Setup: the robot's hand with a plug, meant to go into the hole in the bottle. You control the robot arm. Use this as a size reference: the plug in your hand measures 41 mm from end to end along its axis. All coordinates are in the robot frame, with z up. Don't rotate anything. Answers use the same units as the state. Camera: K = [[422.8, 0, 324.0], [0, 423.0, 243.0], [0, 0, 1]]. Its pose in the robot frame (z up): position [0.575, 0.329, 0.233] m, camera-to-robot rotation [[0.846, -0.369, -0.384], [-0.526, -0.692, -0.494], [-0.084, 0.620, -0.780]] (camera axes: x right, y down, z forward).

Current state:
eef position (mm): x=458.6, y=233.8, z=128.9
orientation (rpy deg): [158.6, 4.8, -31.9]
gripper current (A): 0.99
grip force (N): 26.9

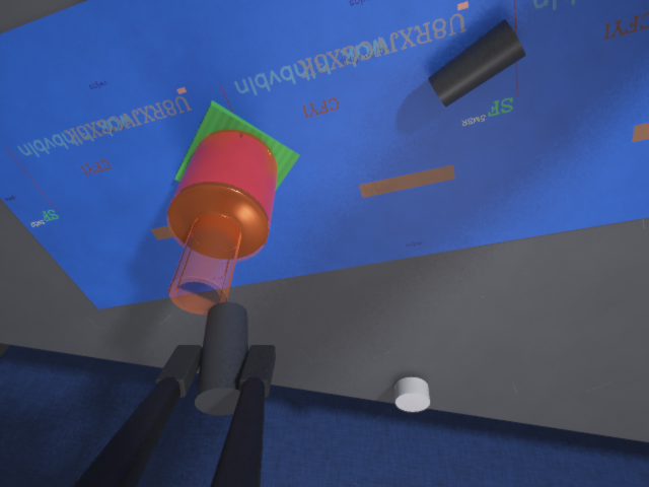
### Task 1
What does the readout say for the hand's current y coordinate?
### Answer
233.8 mm
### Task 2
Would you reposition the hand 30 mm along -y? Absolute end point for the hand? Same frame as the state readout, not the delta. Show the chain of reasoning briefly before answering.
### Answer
Now at x=458.6, y=233.8, z=128.9
Move by x=0.0, y=-30.0, z=0.0
x: 458.6 + 0.0 = 458.6
y: 233.8 - 30.0 = 203.8
z: 128.9 + 0.0 = 128.9
Answer: x=458.6, y=203.8, z=128.9
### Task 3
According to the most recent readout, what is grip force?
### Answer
26.9 N
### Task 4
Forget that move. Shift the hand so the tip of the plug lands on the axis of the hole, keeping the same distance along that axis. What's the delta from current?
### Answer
x=-5.4, y=14.0, z=1.5
